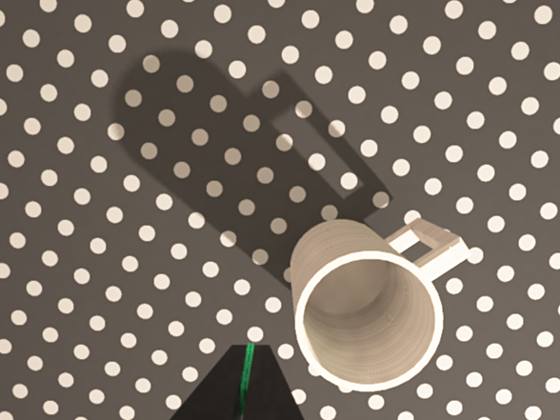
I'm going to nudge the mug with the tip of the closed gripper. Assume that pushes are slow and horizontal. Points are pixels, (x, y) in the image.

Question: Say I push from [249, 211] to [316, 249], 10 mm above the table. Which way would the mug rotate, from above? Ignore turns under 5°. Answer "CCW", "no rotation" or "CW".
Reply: no rotation
